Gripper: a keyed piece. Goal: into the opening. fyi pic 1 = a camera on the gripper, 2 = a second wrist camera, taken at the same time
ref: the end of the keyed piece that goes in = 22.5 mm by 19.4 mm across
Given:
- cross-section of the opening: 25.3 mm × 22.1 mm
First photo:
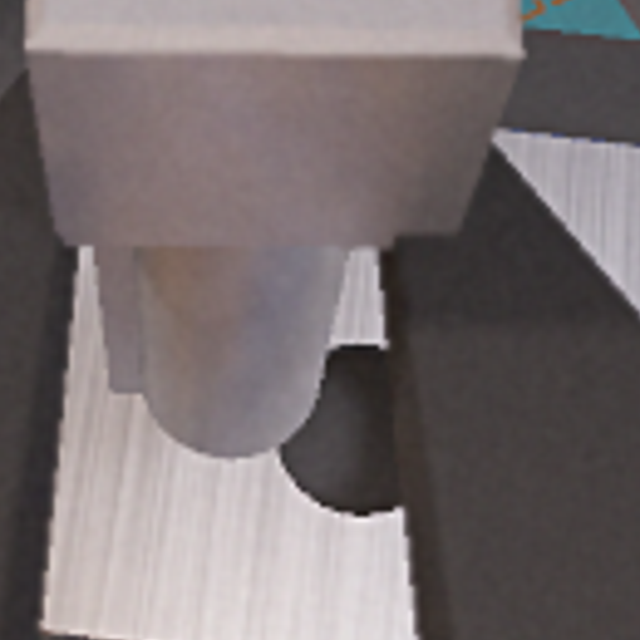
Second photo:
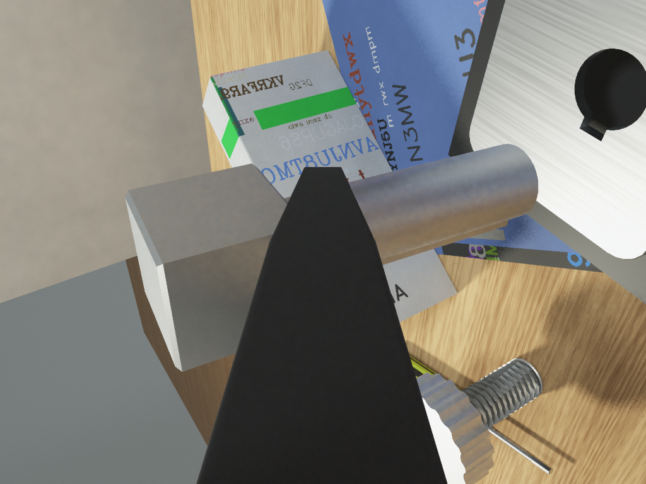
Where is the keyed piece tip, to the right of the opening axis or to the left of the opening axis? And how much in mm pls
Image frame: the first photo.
16.6 mm left

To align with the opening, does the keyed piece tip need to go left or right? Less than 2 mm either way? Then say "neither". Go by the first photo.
right

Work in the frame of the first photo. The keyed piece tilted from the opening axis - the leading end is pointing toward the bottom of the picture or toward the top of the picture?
down

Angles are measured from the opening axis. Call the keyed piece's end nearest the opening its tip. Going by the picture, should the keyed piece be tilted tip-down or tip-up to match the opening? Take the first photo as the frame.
tip-up

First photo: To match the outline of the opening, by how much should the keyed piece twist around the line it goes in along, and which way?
Clockwise, 7°.

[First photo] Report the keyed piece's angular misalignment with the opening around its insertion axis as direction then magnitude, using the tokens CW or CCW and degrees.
CCW 7

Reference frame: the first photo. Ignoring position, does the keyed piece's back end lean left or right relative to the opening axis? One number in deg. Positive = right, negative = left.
1
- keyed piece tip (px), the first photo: (230, 371)
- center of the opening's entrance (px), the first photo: (360, 428)
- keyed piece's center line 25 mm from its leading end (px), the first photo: (236, 285)
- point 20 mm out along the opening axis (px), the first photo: (373, 395)
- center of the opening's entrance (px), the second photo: (609, 90)
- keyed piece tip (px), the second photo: (510, 180)
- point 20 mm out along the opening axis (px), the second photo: (561, 107)
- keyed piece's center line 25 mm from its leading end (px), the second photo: (432, 202)
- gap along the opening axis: 35.2 mm
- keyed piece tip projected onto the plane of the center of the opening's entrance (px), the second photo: (594, 146)
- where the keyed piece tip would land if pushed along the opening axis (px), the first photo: (229, 433)

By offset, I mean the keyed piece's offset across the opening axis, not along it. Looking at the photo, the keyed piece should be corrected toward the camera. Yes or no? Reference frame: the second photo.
Yes

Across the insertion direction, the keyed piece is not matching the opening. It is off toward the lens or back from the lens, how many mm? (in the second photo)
Back from the lens, 10.2 mm.
